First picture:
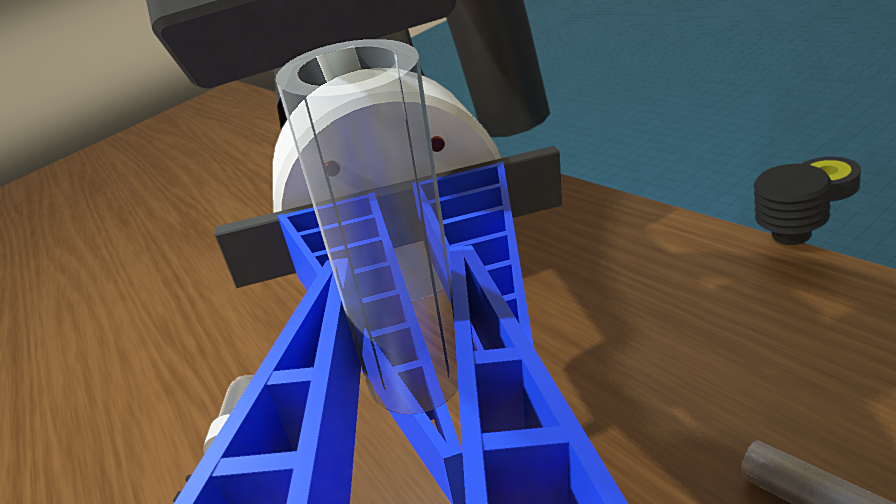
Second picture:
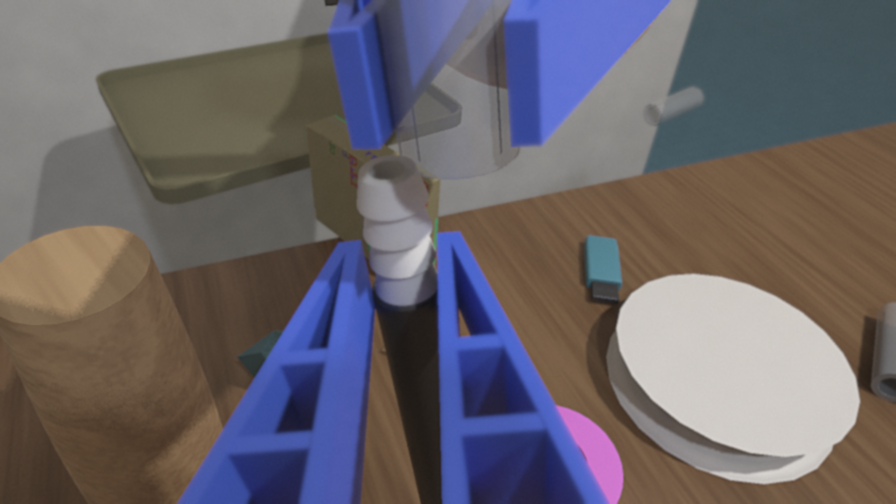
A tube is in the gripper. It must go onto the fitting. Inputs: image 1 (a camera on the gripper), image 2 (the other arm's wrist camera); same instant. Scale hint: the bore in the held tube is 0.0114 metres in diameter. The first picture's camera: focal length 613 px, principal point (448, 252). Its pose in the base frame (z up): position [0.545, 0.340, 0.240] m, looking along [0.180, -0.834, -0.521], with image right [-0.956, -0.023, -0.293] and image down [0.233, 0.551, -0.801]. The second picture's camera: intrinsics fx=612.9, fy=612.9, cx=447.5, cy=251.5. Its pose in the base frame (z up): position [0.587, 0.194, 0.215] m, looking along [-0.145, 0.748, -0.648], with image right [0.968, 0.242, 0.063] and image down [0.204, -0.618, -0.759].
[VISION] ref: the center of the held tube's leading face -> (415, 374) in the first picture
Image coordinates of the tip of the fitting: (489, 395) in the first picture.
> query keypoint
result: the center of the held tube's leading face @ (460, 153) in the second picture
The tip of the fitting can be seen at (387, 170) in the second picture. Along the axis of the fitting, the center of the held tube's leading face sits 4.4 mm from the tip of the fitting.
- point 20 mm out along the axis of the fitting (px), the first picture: (475, 300)
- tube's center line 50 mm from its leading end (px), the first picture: (353, 93)
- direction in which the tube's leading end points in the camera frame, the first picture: [0.11, 0.78, 0.61]
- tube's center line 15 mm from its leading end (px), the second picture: (449, 41)
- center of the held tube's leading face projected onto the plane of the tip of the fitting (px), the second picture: (462, 180)
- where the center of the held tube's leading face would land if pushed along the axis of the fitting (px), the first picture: (419, 393)

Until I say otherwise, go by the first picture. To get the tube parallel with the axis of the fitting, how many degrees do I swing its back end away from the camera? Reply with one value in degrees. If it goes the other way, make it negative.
5

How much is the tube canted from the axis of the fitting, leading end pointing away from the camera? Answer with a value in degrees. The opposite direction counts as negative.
5

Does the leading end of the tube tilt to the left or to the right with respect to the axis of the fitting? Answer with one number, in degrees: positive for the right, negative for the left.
-1

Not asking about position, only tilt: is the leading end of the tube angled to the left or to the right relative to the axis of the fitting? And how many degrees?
left, 1°

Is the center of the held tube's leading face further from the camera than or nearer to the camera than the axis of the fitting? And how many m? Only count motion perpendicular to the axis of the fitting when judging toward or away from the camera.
further, 0.004 m

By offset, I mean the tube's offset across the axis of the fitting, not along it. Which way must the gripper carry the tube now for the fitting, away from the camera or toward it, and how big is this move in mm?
Toward the camera, 4 mm.

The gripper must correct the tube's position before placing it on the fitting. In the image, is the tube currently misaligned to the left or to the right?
To the left

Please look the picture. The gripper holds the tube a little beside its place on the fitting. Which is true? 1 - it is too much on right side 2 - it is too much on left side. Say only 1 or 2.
2
